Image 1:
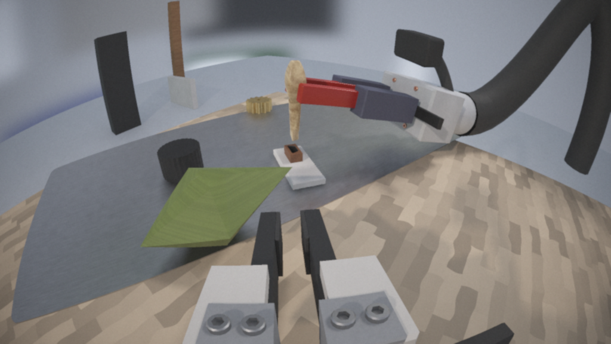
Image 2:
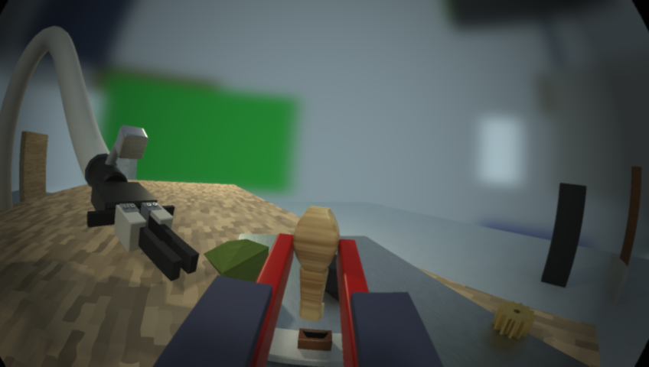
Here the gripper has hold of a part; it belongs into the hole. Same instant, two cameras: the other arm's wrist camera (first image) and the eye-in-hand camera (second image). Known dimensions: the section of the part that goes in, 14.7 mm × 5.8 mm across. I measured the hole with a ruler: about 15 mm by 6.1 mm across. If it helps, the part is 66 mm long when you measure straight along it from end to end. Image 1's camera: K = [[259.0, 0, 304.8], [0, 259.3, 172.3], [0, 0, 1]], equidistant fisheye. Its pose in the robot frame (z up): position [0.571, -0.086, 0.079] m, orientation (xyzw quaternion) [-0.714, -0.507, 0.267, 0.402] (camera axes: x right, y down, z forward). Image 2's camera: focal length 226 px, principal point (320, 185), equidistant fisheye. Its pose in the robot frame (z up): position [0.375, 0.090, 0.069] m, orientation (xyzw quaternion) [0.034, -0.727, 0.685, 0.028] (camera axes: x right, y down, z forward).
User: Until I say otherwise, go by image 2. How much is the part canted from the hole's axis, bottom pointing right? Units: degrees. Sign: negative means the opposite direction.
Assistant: 0
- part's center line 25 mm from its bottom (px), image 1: (294, 110)
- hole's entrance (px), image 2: (315, 334)
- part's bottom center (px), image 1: (294, 137)
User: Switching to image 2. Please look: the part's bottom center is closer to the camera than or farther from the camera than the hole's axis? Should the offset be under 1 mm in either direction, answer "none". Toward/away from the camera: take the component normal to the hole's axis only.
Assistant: none
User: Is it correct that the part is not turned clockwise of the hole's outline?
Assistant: No
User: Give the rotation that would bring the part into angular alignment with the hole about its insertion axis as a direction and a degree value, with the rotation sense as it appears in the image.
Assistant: anticlockwise 10 deg
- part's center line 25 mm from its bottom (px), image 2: (313, 281)
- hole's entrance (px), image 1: (293, 148)
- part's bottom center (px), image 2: (309, 317)
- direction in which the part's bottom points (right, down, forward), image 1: [-0.03, 0.85, 0.53]
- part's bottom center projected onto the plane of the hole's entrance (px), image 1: (294, 151)
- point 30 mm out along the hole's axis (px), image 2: (319, 295)
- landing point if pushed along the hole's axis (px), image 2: (308, 333)
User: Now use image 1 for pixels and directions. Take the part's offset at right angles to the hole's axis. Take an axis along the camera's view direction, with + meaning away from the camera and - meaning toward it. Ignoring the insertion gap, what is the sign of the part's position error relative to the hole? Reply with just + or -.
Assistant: -
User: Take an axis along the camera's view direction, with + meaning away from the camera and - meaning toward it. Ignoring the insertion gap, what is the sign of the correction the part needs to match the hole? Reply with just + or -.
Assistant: +
